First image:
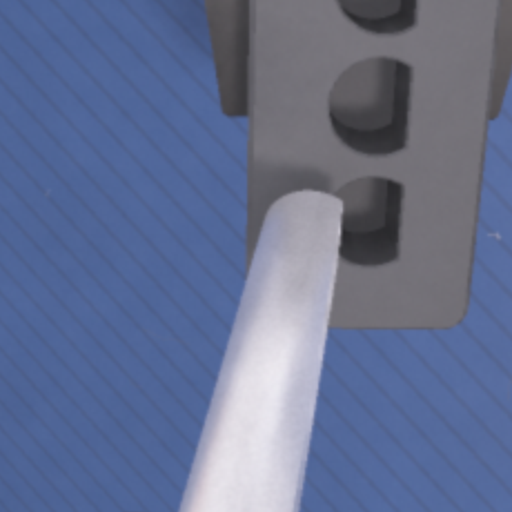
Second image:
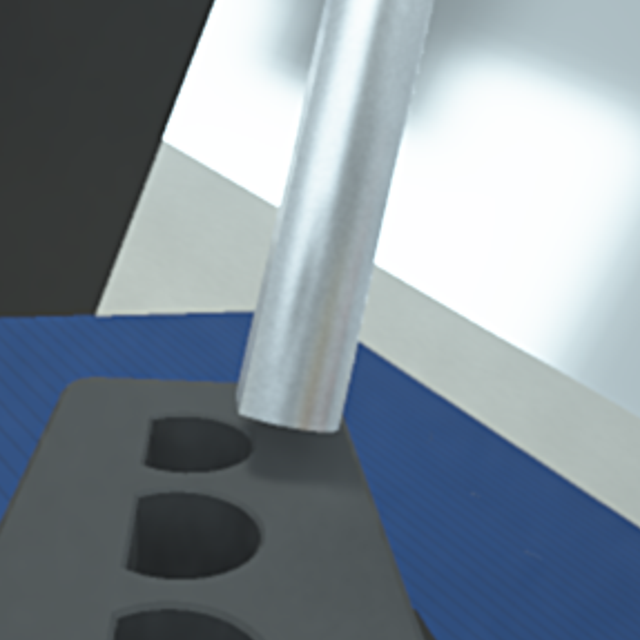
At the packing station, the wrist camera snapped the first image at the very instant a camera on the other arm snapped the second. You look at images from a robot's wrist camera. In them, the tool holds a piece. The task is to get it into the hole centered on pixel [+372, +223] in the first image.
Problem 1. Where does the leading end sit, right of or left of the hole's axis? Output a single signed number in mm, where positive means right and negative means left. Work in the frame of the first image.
-14
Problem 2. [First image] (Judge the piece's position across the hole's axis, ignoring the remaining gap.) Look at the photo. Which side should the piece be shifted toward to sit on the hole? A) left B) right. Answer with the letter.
B
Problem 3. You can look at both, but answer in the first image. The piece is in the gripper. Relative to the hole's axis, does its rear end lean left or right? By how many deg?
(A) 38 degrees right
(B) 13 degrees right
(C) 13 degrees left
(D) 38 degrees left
C
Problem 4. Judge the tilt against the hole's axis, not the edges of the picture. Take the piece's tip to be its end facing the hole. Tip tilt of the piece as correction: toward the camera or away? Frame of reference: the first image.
As correction, the tip should be tilted 10° away from the camera.
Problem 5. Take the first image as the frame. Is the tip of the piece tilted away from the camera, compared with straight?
No
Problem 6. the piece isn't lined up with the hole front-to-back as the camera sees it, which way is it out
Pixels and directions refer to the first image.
forward, toward the camera
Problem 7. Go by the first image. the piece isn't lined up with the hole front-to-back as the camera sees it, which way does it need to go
back, away from the camera
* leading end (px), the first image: (312, 231)
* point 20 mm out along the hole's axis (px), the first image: (385, 262)
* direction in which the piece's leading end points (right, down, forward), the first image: [0.17, -0.52, 0.84]
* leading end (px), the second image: (273, 412)
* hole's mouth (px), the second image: (186, 440)
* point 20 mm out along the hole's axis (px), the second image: (191, 325)
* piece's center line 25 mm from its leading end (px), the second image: (306, 265)
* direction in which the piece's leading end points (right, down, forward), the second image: [-0.22, 0.97, -0.03]
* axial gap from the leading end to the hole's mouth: 6 mm
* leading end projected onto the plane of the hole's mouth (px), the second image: (271, 444)
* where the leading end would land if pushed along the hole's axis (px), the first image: (310, 221)
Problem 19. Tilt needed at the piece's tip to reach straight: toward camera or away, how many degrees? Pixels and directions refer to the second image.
Away, 14°
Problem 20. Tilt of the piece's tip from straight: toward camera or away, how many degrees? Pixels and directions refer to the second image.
Toward, 14°
